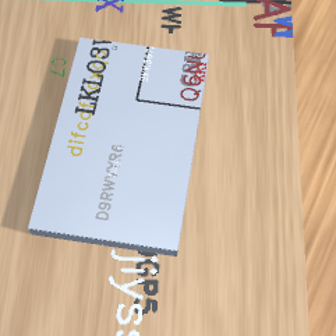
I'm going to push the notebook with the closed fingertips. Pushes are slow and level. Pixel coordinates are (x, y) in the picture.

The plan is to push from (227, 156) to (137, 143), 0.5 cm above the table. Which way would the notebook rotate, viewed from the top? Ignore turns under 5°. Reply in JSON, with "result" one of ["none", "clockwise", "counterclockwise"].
{"result": "none"}
